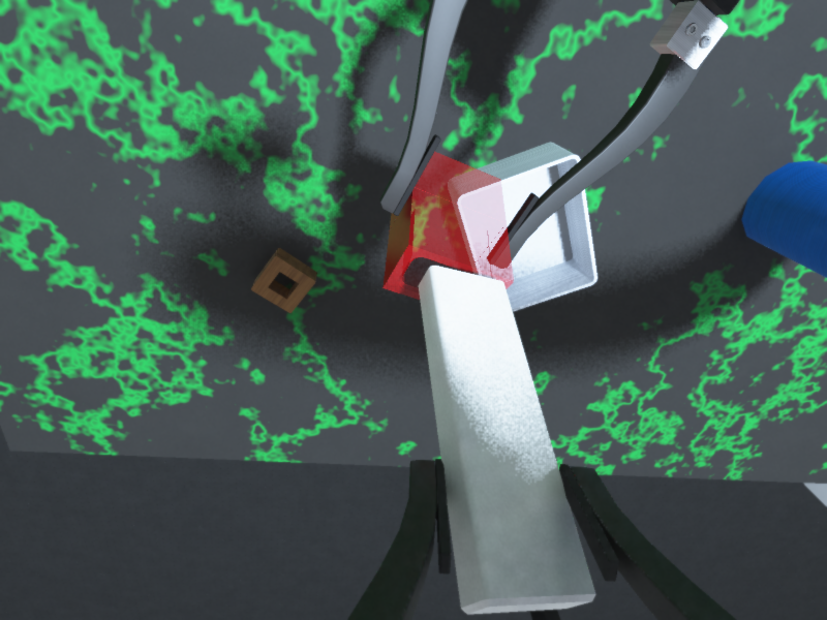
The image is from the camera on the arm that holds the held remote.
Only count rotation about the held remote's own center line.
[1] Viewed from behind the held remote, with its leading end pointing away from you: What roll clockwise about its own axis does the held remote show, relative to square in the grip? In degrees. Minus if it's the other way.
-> 21.2

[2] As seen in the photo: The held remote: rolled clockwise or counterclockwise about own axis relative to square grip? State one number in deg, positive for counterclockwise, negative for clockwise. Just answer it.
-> -21.2

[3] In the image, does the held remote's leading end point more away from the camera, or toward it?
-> away
